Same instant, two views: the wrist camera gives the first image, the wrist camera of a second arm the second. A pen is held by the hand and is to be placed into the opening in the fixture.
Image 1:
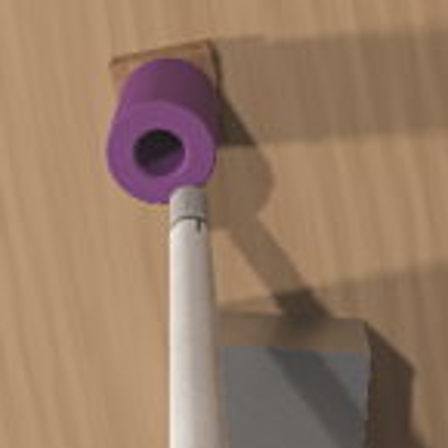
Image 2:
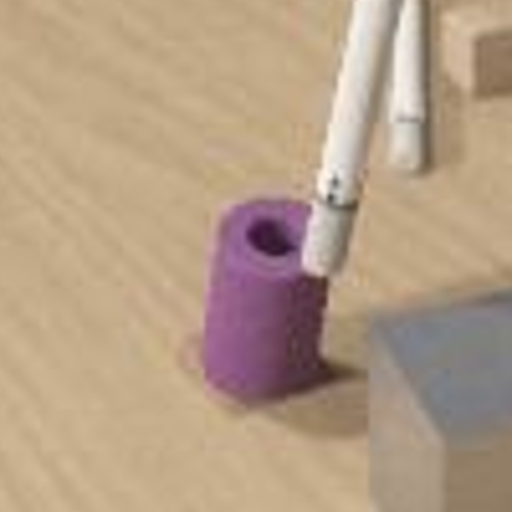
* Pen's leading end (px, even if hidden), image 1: (189, 202)
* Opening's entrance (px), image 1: (160, 154)
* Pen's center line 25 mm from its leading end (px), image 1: (191, 257)
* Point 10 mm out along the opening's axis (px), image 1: (157, 174)
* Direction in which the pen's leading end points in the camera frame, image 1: [-0.05, -0.35, 0.93]
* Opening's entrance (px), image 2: (277, 235)
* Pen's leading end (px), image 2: (322, 266)
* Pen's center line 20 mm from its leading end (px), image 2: (343, 172)
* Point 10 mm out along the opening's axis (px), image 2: (283, 189)
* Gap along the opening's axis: 0.0003 m
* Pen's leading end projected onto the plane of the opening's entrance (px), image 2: (322, 267)
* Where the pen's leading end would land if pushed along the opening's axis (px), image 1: (189, 201)

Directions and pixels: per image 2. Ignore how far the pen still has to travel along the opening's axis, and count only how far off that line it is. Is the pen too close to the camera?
Yes.

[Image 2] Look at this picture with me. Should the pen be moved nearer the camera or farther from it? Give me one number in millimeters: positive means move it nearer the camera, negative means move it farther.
-6.7 mm

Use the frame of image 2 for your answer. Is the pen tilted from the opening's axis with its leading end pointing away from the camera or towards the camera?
Towards

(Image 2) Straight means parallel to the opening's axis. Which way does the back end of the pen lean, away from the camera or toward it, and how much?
Away from the camera, 2 degrees.

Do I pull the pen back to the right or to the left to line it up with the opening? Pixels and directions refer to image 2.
left

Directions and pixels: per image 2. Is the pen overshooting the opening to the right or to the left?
right

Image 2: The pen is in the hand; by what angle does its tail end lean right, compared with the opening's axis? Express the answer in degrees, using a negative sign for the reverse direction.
2

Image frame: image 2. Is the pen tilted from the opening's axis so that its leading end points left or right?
Left
